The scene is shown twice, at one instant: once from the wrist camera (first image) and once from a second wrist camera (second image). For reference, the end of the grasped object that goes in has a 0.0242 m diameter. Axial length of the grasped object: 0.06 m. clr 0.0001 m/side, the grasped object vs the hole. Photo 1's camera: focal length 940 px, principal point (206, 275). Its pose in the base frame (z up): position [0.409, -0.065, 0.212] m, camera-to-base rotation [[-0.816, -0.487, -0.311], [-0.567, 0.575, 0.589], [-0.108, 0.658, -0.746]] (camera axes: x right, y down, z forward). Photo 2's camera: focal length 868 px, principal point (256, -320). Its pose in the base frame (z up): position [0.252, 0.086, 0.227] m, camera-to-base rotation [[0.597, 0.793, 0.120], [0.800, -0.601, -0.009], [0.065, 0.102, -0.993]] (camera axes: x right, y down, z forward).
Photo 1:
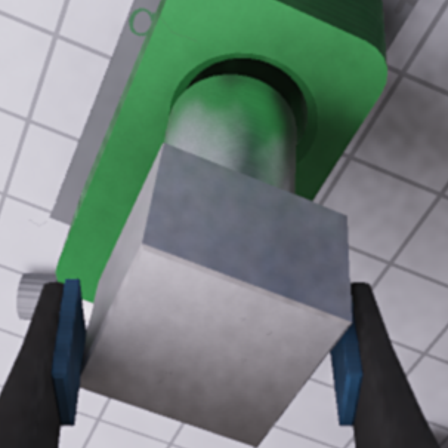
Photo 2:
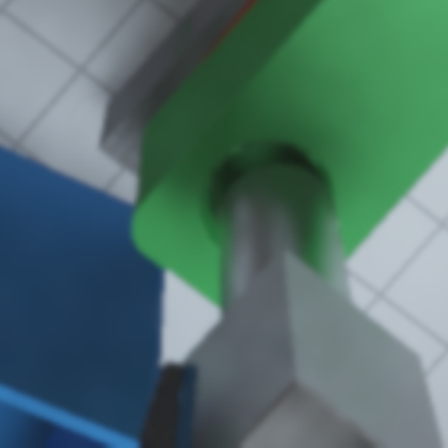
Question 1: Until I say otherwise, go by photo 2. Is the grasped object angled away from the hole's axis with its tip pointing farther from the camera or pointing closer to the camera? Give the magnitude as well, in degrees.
0°
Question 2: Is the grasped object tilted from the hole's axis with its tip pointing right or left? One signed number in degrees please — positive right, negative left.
1
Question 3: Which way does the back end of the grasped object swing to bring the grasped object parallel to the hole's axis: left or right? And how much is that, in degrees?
Right, 1°
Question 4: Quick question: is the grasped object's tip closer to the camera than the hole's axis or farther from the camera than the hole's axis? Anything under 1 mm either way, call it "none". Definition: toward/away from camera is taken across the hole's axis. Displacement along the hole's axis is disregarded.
none
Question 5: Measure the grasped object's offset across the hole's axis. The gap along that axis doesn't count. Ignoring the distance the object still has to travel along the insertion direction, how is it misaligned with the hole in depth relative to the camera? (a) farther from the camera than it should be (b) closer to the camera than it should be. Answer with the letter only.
a
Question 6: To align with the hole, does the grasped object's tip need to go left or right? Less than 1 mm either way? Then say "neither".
Left
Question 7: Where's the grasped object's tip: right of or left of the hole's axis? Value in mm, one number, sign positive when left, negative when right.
-1.7
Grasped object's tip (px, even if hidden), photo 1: (232, 127)
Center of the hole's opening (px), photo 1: (243, 120)
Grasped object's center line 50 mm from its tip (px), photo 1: (210, 307)
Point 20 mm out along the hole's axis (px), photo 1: (234, 181)
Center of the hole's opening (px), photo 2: (267, 203)
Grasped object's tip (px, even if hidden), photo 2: (277, 212)
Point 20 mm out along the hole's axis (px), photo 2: (276, 278)
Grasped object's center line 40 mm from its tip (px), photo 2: (293, 387)
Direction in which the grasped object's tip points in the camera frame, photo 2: [-0.04, -0.10, 0.99]
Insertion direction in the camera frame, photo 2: [-0.06, -0.10, 0.99]
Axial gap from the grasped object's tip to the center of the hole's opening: 2.3 mm
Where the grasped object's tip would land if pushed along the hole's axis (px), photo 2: (276, 205)
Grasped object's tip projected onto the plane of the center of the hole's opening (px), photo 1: (233, 120)
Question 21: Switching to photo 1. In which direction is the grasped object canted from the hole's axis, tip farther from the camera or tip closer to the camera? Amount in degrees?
0°
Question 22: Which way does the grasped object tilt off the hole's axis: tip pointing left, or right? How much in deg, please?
Left, 1°
